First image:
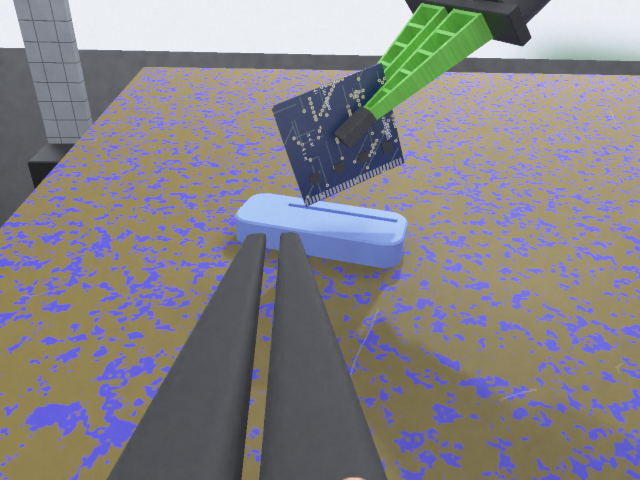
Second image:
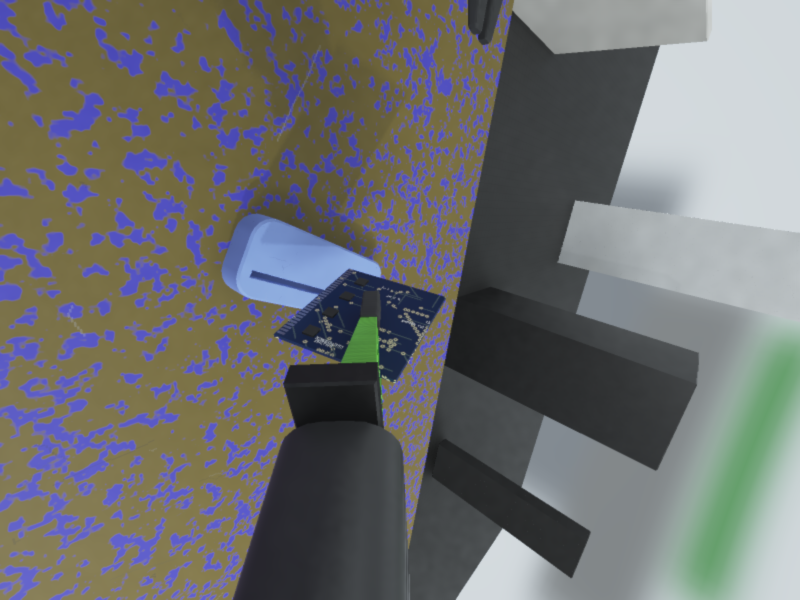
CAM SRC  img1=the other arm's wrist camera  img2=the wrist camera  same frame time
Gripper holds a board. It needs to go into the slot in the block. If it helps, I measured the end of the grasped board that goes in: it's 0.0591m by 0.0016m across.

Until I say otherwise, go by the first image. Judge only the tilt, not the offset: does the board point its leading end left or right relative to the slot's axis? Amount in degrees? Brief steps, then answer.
Leading end at (355, 184)
50 mm back along its center line: (329, 91)
If it were straight, that would be at (363, 87)
The difference has a component of 33.7 px left
At about 2.09 px/mm, that's 33.7 / 2.09 = 16.1 mm
Its rear end leans asin(16.1 / 50) = 19° that way, so its leading end points right
Answer: 19° right
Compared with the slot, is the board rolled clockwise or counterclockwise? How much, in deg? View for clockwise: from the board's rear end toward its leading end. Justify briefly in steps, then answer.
Across its leading end, its midline runs from (307, 205) to (402, 163)
Matched to the slot, that would run from (306, 192) to (409, 175)
So it's rolled about 37° counterclockwise
Answer: 37° counterclockwise
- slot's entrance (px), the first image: (341, 212)
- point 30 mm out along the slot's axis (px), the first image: (345, 160)
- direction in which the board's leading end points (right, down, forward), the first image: [0.28, 0.83, 0.48]
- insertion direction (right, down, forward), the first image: [-0.04, 0.86, 0.51]
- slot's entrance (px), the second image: (304, 287)
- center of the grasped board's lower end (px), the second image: (316, 298)
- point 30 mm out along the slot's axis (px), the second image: (344, 306)
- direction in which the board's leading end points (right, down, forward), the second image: [-0.91, -0.28, 0.29]
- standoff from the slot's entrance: 17.3 mm
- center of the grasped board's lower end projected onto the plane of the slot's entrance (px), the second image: (294, 287)
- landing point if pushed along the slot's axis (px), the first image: (353, 213)
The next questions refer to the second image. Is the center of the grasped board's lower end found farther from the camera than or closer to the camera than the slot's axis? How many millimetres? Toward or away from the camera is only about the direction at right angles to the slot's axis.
6.1 mm closer
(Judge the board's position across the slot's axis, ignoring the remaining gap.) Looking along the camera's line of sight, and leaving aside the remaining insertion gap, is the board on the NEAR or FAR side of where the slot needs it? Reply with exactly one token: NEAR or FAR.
NEAR
